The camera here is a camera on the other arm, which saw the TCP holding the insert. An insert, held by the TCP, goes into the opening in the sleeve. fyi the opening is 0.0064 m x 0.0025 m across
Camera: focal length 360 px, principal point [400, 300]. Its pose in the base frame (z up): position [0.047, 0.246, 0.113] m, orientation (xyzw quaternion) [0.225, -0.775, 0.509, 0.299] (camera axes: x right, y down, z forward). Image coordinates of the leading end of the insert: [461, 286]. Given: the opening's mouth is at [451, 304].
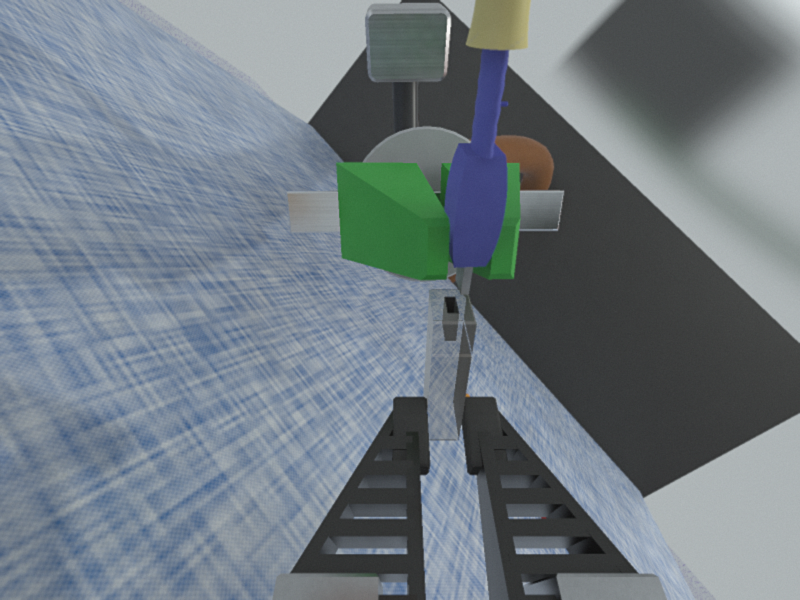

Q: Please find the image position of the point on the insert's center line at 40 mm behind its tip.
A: [492, 71]

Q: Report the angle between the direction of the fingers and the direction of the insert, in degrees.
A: 110 deg

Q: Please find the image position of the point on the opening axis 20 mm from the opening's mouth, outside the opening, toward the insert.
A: [460, 217]

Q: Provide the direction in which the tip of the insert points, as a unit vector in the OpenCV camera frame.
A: [0.00, 0.77, 0.64]

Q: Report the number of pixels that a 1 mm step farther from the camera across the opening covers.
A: 2.6

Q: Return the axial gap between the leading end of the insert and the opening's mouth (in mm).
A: 3 mm

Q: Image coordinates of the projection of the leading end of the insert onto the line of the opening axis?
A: [452, 292]

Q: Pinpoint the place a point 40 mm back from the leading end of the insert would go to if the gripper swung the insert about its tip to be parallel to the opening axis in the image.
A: [487, 69]

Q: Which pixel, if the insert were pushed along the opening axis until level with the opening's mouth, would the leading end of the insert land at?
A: [460, 298]

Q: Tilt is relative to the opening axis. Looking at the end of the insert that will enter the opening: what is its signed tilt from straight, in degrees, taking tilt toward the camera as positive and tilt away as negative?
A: -5°

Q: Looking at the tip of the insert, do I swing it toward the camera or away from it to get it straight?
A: Toward

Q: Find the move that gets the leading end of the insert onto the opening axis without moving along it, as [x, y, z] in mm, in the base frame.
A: [1.2, 2.2, -1.8]

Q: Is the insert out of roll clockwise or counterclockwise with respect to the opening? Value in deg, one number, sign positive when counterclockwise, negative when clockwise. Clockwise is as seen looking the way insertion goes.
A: 5

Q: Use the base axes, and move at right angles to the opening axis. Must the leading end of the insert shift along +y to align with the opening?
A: yes

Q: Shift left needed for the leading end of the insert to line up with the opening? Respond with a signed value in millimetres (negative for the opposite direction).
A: 2

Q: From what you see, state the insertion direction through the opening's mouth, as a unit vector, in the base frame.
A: [-0.67, -0.21, -0.71]

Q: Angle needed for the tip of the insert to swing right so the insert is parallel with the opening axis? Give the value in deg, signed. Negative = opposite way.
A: 1

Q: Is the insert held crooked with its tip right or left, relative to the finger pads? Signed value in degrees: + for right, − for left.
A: 1

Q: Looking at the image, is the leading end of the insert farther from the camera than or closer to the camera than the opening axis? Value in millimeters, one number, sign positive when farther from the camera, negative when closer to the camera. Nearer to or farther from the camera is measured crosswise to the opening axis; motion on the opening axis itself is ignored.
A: 3

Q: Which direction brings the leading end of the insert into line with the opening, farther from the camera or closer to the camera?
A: closer
